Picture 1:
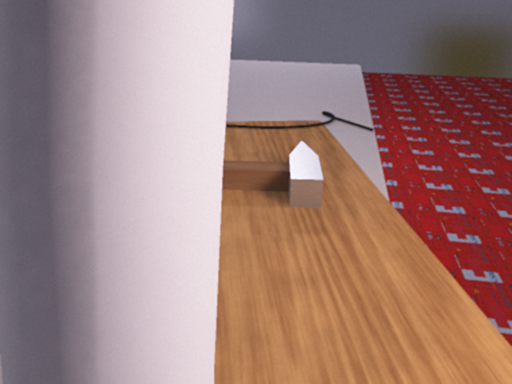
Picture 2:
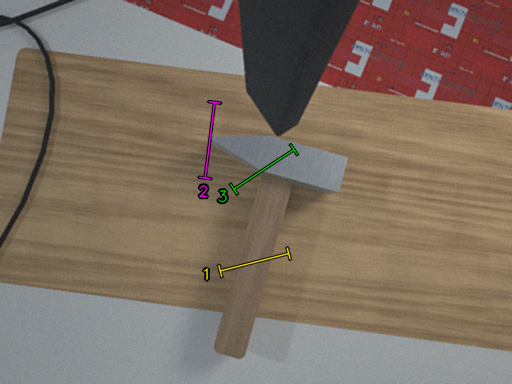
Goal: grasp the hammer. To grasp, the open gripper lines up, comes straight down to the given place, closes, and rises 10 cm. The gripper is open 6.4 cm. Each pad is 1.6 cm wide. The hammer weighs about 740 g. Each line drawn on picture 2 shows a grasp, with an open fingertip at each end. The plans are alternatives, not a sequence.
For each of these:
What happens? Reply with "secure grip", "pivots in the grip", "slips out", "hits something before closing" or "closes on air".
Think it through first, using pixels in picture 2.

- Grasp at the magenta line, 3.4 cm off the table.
Open fingertips: [205, 177] and [214, 102]
Way in: clear.
Between the pads: nothing. They close 0.3 cm short of it.
Answer: closes on air

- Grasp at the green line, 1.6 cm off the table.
Open fingertips: [233, 189] and [293, 149]
Way in: a finger hits the hammer at [307, 149].
Answer: hits something before closing
